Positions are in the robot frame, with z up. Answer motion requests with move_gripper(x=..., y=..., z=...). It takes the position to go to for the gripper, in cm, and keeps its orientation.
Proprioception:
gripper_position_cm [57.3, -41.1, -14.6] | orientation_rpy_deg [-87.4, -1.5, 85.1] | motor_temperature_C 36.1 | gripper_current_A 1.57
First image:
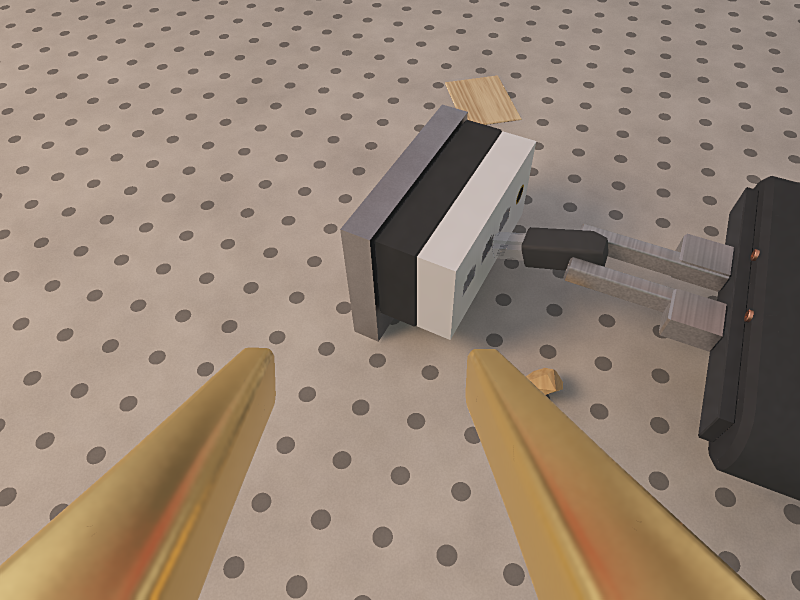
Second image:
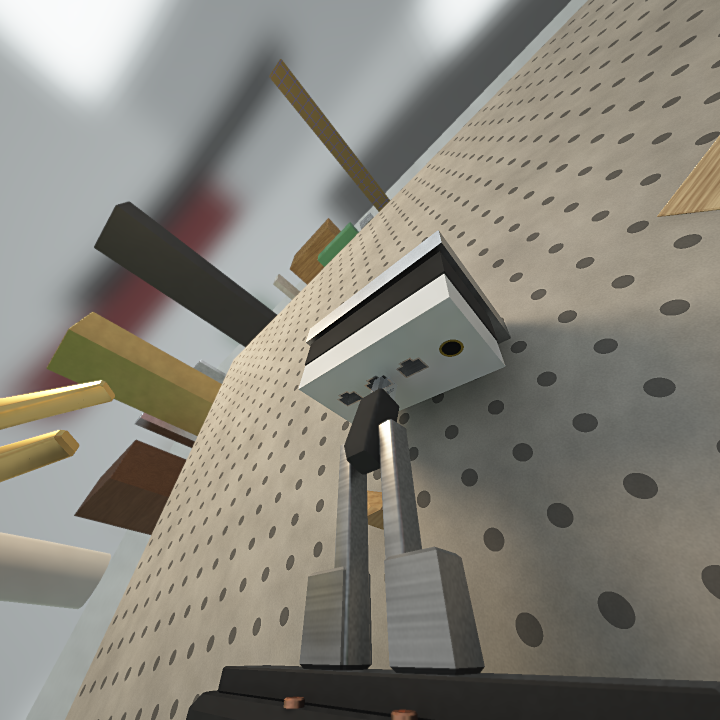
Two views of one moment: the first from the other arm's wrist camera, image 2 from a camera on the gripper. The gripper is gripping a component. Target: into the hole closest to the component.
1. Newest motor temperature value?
36.1 C
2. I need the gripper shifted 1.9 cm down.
move_gripper(x=57.3, y=-41.1, z=-16.5)
